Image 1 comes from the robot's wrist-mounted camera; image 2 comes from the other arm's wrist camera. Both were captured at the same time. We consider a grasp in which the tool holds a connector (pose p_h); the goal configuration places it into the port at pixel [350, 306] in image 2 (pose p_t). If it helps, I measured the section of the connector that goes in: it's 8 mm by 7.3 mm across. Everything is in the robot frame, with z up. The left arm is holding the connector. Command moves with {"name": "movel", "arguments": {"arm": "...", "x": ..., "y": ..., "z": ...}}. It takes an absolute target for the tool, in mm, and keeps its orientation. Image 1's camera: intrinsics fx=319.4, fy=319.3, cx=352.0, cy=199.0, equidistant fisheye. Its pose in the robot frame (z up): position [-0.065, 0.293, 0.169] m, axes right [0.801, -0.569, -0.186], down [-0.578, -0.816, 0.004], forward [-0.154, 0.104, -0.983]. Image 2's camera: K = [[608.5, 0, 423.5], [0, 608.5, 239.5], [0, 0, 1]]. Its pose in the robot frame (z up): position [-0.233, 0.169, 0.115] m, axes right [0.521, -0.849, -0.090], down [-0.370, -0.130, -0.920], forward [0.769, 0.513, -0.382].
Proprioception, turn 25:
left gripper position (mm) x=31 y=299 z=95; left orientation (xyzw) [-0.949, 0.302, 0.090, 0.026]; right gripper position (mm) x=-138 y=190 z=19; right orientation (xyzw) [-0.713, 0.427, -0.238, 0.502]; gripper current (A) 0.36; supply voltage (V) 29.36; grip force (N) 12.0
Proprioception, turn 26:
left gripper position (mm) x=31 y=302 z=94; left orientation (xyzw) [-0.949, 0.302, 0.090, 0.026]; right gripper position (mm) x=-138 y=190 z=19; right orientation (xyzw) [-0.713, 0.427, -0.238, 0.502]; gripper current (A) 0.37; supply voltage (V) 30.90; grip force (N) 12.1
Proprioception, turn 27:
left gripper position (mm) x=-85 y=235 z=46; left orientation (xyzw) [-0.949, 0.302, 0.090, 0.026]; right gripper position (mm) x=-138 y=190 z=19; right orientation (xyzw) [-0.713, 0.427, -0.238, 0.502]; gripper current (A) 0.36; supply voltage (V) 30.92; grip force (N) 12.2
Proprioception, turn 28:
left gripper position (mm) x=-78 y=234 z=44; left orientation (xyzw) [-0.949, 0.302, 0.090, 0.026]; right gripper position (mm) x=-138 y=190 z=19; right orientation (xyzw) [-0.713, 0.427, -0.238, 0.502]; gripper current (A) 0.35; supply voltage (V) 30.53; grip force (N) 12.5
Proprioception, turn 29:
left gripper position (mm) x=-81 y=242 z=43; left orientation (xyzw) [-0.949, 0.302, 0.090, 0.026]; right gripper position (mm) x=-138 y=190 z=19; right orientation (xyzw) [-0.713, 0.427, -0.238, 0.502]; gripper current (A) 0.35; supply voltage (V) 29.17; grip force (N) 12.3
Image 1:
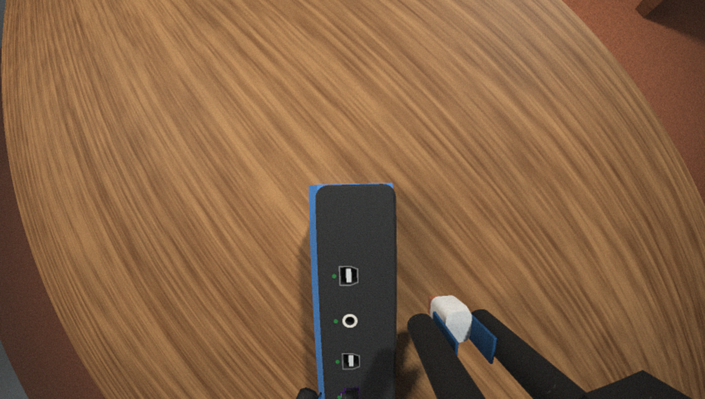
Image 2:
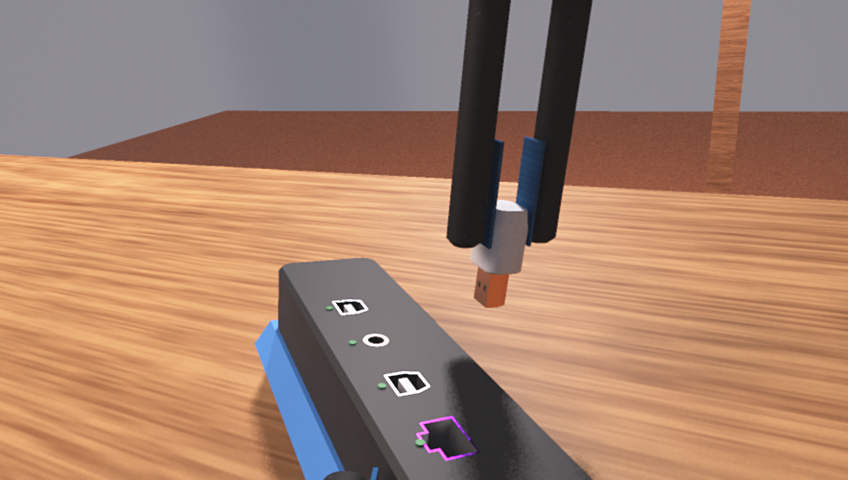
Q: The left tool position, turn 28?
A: x=-78 y=234 z=44
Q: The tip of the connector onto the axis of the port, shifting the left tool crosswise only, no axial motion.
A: {"name": "movel", "arguments": {"arm": "left", "x": -106, "y": 276, "z": 50}}
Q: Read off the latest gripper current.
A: 0.35 A
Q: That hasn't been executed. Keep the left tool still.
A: {"name": "movel", "arguments": {"arm": "left", "x": -81, "y": 242, "z": 43}}
